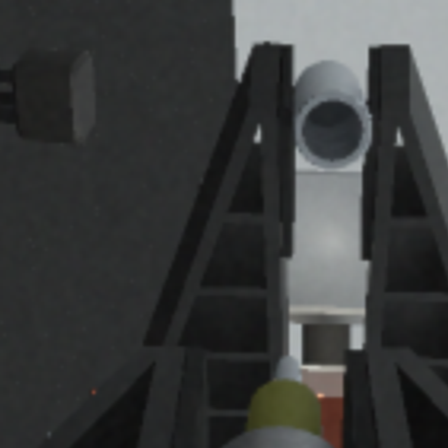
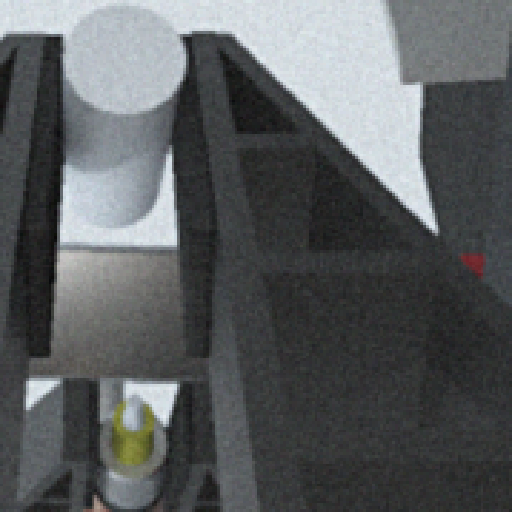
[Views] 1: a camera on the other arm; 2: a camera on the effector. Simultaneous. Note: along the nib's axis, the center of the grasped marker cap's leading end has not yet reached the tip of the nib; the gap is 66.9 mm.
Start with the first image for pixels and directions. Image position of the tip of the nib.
(288,366)

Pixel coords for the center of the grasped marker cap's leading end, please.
(332,131)

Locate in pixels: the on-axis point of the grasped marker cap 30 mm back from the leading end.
(327,99)

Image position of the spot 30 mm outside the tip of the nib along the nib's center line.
(296,264)

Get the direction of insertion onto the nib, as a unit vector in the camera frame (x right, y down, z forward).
[-0.06, 0.45, -0.89]

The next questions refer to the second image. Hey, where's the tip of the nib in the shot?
(135,401)

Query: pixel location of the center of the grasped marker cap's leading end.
(112,183)

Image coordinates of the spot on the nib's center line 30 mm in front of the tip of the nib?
(140,340)

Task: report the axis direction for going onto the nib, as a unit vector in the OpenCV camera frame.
[0.01, 0.52, 0.86]

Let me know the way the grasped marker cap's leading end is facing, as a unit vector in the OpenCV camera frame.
[-0.02, 0.43, 0.90]

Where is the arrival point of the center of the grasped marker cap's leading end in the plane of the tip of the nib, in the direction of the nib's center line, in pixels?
(109,360)

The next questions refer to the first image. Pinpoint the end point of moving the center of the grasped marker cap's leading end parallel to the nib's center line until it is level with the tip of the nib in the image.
(329,308)

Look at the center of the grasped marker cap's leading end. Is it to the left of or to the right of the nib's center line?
Right

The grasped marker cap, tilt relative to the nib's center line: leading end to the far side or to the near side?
Near side

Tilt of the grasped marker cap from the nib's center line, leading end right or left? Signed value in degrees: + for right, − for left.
1

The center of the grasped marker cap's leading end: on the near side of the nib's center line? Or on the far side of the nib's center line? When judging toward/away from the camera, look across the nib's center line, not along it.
Near side

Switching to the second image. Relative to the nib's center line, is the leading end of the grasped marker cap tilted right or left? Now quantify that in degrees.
Left, 2°

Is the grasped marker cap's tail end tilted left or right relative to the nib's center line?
Right
